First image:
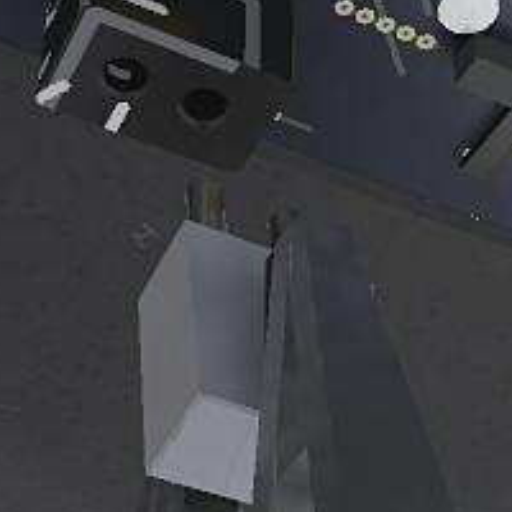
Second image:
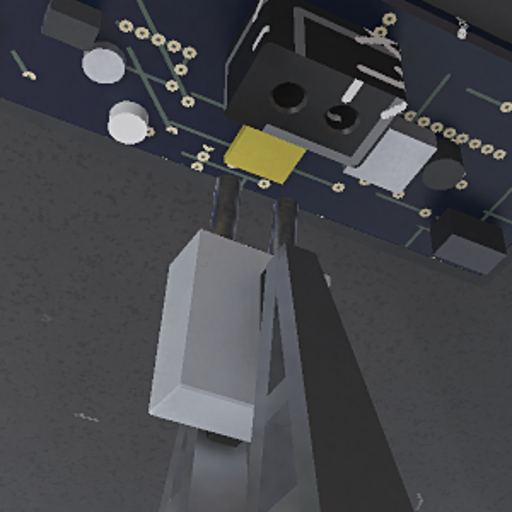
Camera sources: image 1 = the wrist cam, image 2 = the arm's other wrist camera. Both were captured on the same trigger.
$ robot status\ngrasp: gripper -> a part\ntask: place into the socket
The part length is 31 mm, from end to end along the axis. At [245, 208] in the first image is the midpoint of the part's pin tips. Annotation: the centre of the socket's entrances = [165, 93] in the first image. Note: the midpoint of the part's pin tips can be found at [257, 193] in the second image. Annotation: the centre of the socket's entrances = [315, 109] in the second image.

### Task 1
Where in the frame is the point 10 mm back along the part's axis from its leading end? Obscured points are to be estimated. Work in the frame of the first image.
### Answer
[254, 282]
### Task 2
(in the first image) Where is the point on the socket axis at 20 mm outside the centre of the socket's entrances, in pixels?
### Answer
[156, 254]
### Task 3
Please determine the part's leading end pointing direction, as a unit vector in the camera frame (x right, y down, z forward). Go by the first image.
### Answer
[-0.09, -0.72, 0.69]
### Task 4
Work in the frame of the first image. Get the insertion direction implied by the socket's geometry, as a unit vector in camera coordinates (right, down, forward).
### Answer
[-0.01, -0.82, 0.57]
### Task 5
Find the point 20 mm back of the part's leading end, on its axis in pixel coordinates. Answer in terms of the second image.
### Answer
[243, 333]
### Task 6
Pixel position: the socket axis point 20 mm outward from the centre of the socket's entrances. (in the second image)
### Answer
[320, 217]
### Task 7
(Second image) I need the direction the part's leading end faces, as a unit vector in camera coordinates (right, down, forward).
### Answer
[0.08, -0.90, 0.43]
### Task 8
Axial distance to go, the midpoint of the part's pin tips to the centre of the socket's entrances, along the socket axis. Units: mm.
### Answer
15 mm
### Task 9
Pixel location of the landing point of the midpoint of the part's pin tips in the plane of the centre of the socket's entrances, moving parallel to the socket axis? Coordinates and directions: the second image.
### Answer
[257, 113]
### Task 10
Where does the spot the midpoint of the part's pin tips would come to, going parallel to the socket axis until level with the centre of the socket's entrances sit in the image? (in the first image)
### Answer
[246, 88]
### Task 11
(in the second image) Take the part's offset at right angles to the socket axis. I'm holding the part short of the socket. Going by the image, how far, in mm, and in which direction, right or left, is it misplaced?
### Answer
8 mm, left
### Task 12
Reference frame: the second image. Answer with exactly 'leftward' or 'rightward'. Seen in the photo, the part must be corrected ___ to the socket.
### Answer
rightward
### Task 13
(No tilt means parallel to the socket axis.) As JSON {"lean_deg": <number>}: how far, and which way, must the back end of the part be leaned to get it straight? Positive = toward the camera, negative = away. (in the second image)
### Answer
{"lean_deg": 9}
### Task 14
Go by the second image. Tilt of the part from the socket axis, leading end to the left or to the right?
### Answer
Right
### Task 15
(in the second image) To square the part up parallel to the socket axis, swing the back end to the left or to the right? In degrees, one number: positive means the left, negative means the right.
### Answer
-5
